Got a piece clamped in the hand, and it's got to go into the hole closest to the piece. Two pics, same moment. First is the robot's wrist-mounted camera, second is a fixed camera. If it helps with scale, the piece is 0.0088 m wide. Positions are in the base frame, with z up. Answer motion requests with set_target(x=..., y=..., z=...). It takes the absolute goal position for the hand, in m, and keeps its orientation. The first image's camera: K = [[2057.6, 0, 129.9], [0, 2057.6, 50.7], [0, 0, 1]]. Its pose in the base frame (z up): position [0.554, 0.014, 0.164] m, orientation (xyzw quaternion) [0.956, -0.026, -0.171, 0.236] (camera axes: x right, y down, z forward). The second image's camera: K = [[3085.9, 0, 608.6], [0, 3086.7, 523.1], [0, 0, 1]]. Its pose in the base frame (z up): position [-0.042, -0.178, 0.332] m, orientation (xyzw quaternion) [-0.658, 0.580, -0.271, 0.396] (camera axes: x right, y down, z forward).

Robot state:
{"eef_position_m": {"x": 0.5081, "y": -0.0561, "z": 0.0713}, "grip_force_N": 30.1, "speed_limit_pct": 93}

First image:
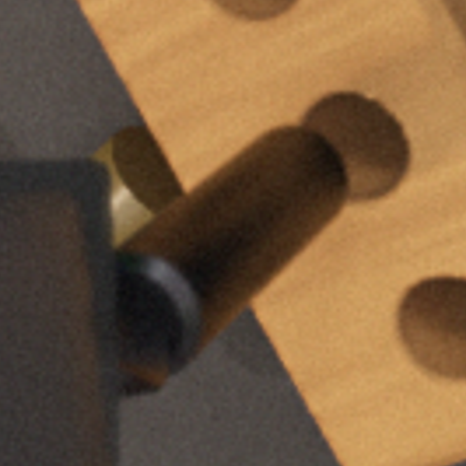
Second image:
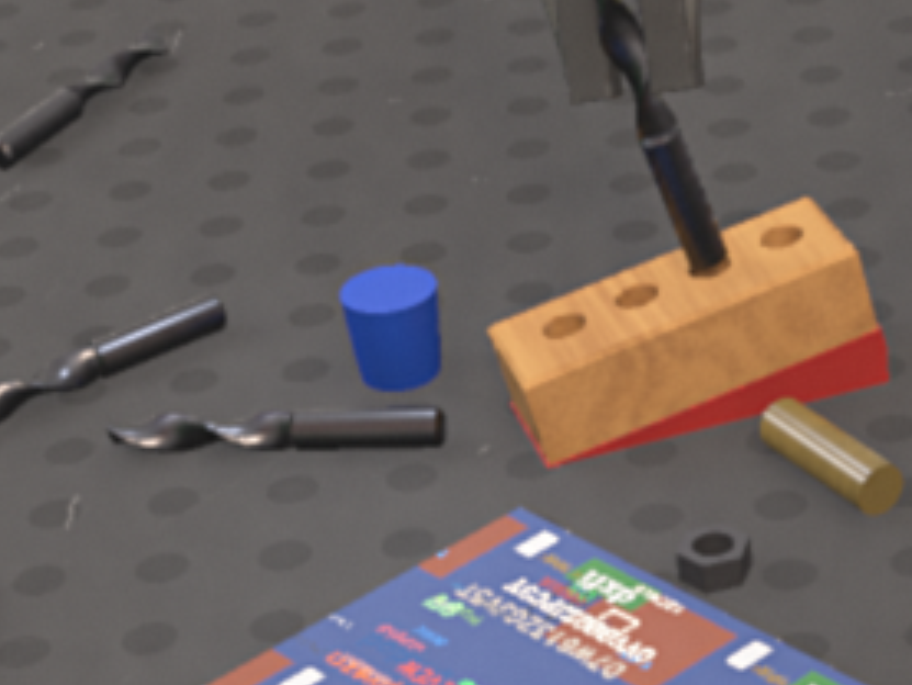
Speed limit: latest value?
93%
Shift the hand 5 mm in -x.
set_target(x=0.5031, y=-0.0561, z=0.0713)
